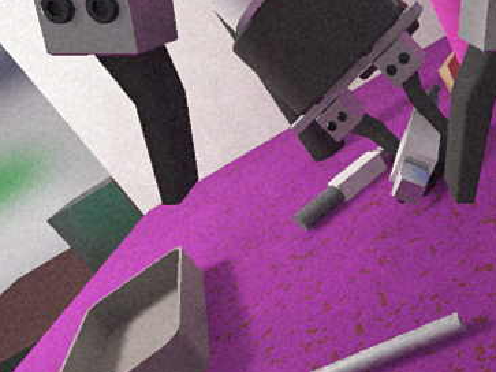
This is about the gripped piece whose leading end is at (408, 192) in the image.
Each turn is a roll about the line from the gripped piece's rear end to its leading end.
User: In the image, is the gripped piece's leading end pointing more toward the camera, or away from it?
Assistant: Toward

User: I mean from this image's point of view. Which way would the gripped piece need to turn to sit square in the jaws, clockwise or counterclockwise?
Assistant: Clockwise

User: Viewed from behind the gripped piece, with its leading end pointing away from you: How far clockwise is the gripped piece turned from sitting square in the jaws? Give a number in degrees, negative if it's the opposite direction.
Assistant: 25
